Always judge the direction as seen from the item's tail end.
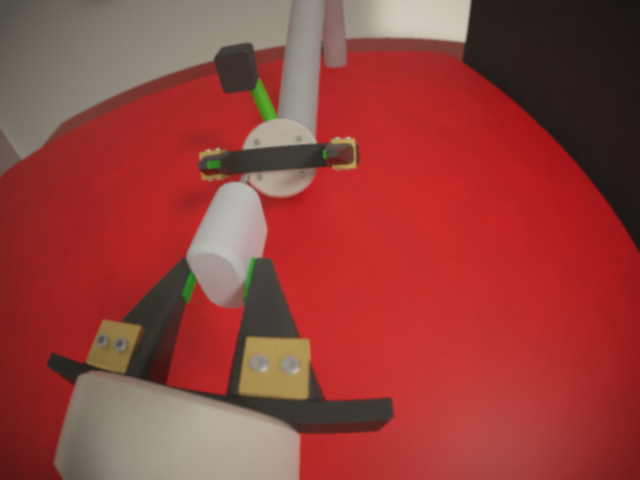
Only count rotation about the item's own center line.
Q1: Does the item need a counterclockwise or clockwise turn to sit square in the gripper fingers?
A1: clockwise

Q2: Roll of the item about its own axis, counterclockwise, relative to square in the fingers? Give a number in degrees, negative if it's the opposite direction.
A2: 5
